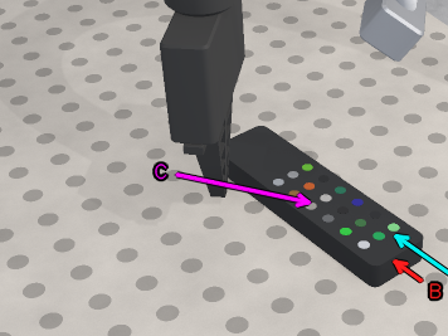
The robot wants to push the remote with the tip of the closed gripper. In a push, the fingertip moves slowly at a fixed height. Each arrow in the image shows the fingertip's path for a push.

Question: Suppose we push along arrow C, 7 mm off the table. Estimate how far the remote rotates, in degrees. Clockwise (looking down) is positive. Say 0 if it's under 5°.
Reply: 16
